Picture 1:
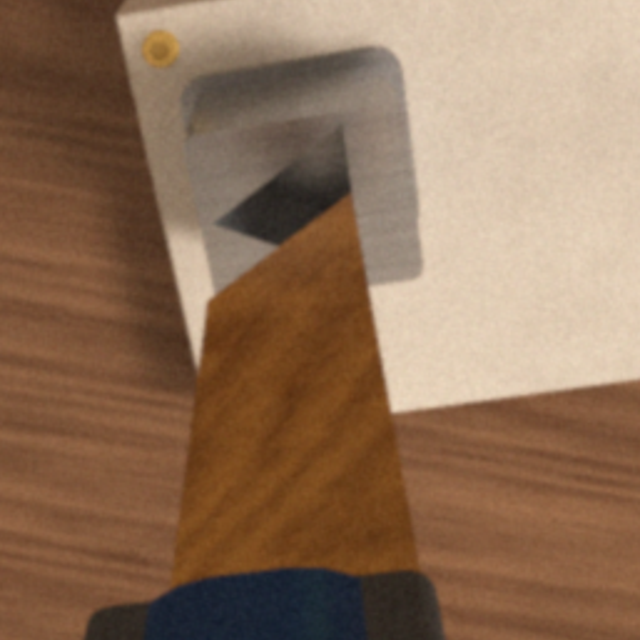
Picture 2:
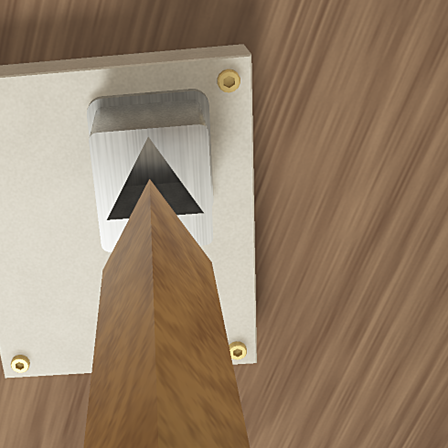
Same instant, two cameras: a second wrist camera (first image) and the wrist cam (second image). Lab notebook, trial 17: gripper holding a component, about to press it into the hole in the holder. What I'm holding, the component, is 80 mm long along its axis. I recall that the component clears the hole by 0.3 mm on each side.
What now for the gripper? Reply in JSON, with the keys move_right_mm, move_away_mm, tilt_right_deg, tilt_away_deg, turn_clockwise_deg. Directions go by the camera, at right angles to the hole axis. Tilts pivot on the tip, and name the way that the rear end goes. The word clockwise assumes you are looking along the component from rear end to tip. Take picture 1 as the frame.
{"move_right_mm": 0.0, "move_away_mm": 0.0, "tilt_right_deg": 0, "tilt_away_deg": 0, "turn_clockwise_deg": 0}
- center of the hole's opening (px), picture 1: (306, 209)
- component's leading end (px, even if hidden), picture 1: (311, 280)
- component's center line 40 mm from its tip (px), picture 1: (328, 523)
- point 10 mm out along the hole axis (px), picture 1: (308, 242)
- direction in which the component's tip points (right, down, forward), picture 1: [0.02, -0.38, 0.93]
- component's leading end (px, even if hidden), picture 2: (154, 234)
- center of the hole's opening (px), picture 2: (152, 190)
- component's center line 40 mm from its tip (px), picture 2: (160, 386)
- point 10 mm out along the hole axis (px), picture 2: (153, 211)
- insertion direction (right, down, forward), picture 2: [0.02, -0.38, 0.92]
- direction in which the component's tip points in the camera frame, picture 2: [0.02, -0.38, 0.92]
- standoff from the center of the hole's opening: 19.9 mm
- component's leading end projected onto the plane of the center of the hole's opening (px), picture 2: (152, 190)
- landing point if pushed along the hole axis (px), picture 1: (306, 209)
